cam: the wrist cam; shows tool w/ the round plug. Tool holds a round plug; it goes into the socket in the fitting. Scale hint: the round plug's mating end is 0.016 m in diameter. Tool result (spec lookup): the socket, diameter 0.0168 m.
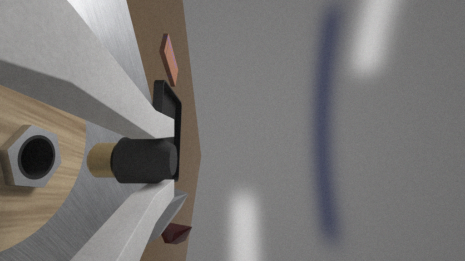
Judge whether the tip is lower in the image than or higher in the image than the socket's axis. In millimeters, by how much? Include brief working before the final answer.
Tip at (94,159), socket at (38,157)
Gap along the axis ≈ 22.3 mm
Pushed straight in, it lands at (45,159)
Its miss has a component of 2.9 px down in the image
Scale that way ≈ 2.24 px/mm
Offset = 2.9 / 2.24 = 1.3 mm
Final answer: lower, 1.3 mm
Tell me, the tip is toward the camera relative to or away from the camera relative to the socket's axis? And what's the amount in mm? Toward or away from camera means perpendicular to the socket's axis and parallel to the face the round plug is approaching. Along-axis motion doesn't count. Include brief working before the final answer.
Tip at (94,159), socket at (38,157)
Gap along the axis ≈ 22.3 mm
Pushed straight in, it lands at (45,159)
Its miss has a component of 7.7 px away from the camera
Scale that way ≈ 1.83 px/mm
Offset = 7.7 / 1.83 = 4.2 mm
Final answer: away, 4.2 mm
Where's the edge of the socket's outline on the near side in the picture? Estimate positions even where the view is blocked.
(20,156)
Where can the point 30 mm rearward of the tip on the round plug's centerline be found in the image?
(159,159)
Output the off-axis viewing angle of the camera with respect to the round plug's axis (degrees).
59°
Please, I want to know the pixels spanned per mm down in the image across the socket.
2.3
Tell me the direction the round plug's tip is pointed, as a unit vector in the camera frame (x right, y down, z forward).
[-1.00, 0.00, 0.00]
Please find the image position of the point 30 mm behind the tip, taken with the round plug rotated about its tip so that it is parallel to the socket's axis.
(159,160)
